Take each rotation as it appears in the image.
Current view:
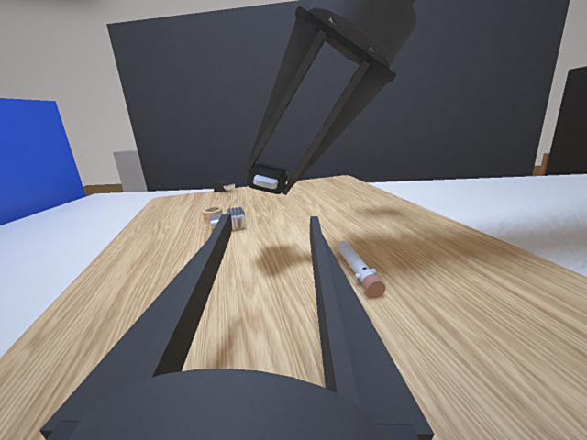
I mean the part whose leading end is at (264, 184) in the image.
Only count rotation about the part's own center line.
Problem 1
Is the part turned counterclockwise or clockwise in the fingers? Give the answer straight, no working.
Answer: counterclockwise
